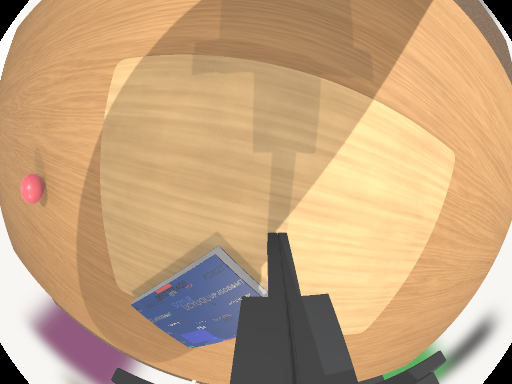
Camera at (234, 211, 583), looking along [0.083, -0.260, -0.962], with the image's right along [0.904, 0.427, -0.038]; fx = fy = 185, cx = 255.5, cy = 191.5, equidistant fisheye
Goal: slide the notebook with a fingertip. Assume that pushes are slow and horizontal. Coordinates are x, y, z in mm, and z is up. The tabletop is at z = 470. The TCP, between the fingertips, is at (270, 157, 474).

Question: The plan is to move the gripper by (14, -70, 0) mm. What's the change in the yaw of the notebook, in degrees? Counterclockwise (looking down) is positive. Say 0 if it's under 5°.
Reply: -13

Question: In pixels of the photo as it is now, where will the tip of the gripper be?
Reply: (252, 305)

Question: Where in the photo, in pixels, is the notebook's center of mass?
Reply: (199, 313)

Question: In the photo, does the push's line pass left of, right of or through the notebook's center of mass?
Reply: Right of it

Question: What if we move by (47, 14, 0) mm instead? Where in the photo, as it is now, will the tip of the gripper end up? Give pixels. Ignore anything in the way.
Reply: (341, 245)

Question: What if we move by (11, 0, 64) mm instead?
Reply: (308, 322)

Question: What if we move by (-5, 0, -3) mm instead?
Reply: (269, 234)
